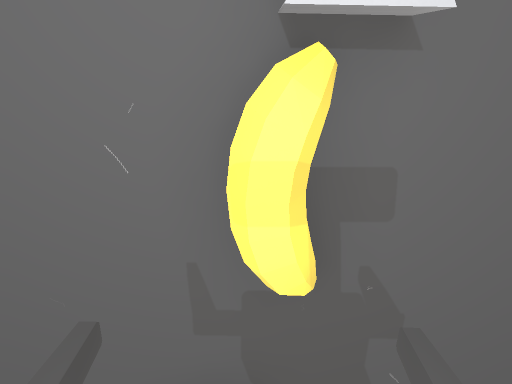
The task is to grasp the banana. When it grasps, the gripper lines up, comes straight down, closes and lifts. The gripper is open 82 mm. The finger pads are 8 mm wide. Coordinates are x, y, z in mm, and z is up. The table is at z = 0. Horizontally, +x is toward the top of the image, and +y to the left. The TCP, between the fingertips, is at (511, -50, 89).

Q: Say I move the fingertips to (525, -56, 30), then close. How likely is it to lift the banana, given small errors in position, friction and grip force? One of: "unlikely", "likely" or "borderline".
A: borderline

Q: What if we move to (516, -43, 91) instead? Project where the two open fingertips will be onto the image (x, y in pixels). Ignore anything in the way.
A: (66, 321) and (375, 327)

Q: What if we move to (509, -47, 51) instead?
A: (133, 260) and (353, 265)

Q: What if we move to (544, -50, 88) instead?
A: (80, 223) and (416, 230)

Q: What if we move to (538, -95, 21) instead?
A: (260, 162) and (455, 167)

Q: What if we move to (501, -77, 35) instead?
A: (218, 256) and (412, 260)
